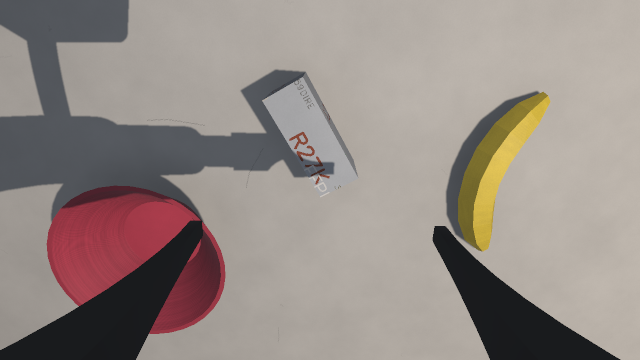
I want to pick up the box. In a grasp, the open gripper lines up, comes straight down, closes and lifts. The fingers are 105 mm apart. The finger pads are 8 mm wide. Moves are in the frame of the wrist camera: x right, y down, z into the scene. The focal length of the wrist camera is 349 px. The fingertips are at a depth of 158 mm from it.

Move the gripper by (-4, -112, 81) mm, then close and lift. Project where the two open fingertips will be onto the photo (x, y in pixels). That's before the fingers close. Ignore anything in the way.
(237, 48) and (389, 51)

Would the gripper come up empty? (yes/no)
yes
